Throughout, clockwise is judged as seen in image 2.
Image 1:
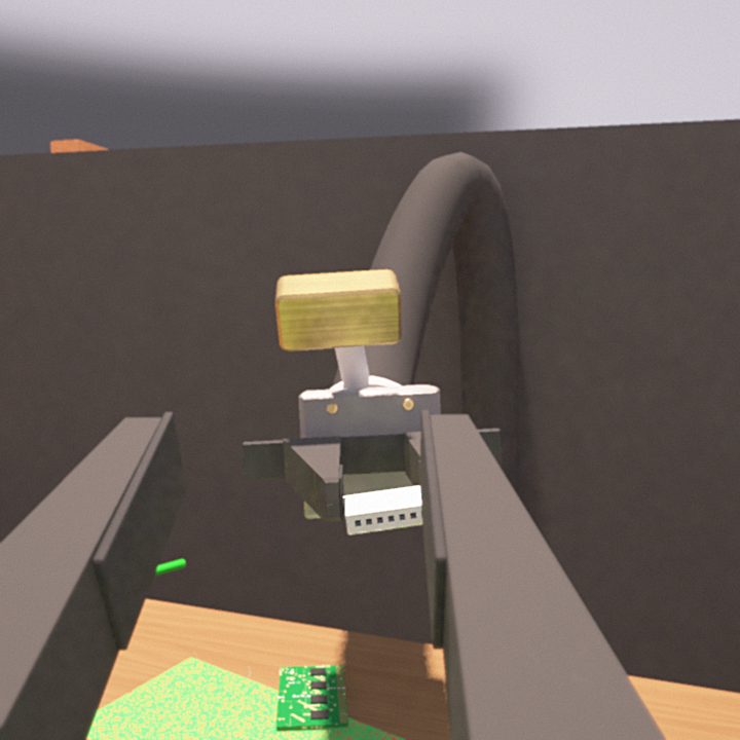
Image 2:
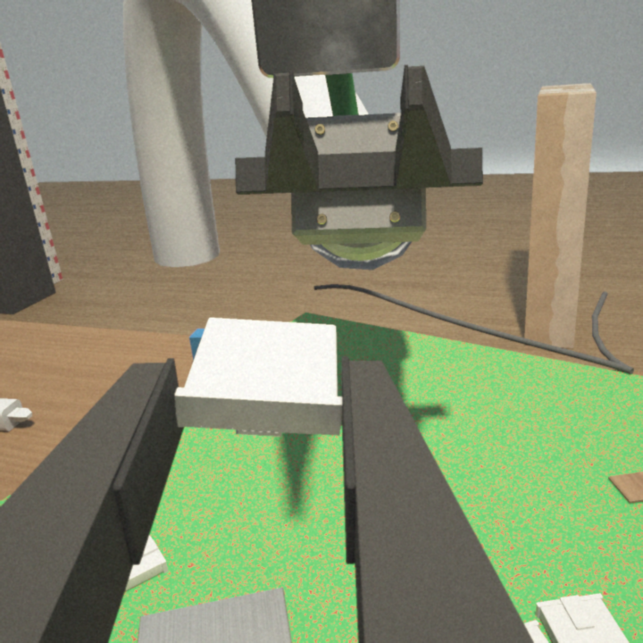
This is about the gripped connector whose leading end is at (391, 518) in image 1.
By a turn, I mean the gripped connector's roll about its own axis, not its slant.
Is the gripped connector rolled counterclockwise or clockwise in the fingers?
clockwise
